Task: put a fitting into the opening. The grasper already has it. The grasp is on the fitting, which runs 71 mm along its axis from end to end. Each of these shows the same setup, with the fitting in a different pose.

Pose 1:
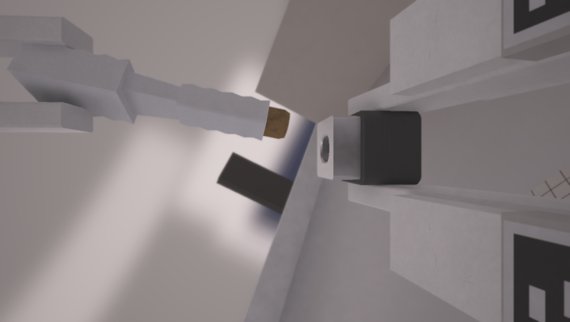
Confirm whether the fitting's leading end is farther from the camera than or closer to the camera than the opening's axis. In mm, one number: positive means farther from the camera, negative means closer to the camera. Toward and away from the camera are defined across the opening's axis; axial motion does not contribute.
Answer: 3.1
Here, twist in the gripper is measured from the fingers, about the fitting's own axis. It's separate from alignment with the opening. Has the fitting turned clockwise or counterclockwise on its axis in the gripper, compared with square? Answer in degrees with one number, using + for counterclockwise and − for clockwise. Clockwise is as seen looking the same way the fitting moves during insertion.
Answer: 23
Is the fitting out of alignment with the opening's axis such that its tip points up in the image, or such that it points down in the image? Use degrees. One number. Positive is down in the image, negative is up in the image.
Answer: 11
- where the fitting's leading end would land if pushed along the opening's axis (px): (322, 126)

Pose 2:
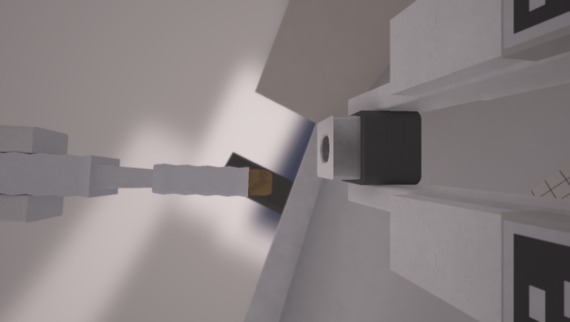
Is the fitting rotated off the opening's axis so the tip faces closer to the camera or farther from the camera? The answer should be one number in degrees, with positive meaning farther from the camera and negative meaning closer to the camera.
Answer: 0
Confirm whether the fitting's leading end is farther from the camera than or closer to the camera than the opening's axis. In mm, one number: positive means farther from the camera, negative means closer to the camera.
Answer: -0.5
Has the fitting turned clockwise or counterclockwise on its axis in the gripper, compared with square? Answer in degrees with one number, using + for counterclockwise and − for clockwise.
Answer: 0
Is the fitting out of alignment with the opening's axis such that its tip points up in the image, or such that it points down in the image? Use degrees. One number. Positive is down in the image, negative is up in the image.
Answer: 3
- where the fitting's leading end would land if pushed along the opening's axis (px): (325, 182)

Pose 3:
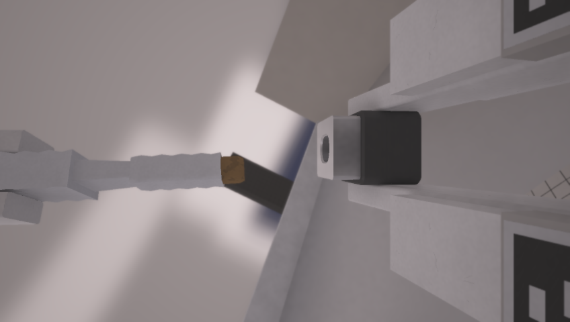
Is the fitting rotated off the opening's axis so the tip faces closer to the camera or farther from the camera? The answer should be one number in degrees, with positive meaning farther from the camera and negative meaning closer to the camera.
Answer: 0
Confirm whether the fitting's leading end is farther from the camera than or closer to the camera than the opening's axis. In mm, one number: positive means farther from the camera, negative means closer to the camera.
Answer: 5.5
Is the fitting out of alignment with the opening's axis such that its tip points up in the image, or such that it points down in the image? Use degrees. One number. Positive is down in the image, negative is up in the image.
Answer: -2
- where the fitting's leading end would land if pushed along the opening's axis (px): (320, 169)

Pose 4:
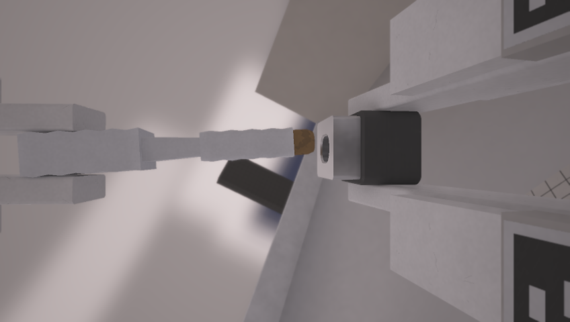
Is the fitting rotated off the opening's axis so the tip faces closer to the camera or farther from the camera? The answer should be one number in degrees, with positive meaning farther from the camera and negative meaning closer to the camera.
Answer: 4
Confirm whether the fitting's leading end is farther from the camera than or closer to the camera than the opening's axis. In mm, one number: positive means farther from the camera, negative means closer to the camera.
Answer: 0.2
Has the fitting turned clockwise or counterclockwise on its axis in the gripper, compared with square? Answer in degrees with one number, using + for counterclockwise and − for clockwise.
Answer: 0
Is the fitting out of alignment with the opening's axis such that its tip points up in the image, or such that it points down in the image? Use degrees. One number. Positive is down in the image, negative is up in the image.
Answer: -3
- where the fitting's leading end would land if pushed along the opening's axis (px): (324, 141)

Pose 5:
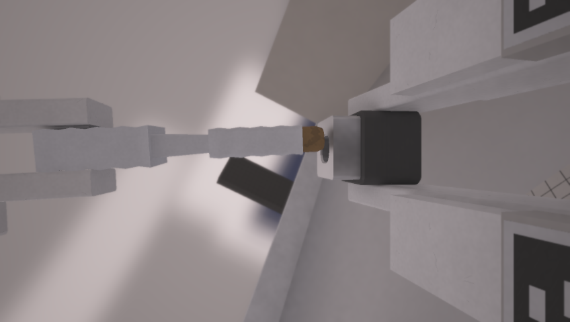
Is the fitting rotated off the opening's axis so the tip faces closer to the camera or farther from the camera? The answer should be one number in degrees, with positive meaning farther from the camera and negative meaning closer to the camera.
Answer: 1
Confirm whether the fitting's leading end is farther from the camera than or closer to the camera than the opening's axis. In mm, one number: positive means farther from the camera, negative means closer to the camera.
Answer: -1.4
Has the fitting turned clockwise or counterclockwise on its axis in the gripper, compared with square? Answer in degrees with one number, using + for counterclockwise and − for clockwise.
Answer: -4
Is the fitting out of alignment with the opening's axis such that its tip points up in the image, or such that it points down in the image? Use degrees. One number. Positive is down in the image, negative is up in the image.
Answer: -3
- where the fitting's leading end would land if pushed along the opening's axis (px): (325, 138)

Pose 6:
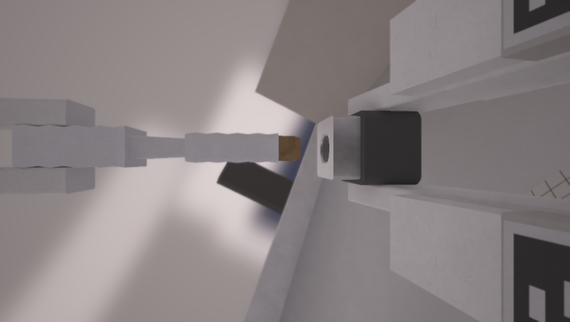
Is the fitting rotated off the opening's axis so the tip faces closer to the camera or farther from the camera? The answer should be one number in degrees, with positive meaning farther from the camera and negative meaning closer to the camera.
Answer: 0
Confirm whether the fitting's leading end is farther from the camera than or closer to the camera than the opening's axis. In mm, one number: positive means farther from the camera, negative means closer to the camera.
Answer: 0.0
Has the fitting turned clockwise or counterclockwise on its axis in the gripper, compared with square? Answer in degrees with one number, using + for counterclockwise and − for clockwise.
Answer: 0
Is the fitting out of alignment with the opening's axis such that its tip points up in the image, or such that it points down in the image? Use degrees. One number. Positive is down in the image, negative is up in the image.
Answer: 0
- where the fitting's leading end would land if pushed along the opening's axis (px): (324, 148)

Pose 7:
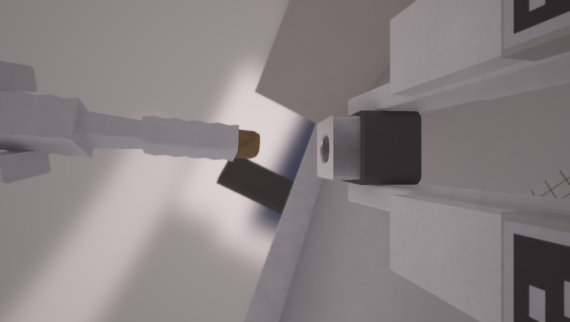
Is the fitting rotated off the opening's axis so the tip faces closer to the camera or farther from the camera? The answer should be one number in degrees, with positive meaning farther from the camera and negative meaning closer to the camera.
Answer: 9
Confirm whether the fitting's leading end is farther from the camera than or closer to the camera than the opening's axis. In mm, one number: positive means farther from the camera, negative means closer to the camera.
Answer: 3.1
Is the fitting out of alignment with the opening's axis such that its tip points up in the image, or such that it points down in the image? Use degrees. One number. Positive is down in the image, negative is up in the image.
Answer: 5
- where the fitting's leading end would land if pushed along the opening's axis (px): (322, 146)

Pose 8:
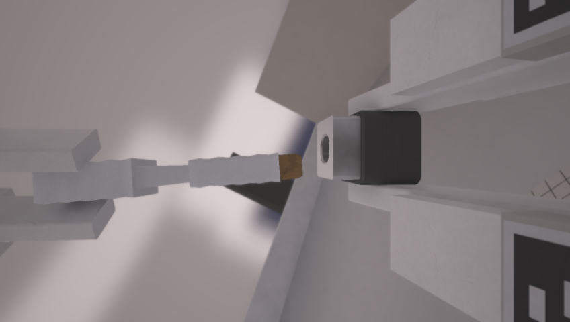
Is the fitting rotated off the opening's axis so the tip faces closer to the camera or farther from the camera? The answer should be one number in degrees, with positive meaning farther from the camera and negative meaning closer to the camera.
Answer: -5
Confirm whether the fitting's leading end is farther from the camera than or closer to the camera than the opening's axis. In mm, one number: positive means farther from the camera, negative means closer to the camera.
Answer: -0.1
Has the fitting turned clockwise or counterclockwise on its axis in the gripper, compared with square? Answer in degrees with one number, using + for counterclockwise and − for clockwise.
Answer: 29
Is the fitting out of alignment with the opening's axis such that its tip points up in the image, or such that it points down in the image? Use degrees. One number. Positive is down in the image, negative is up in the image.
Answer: -4
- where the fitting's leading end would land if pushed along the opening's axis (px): (324, 165)
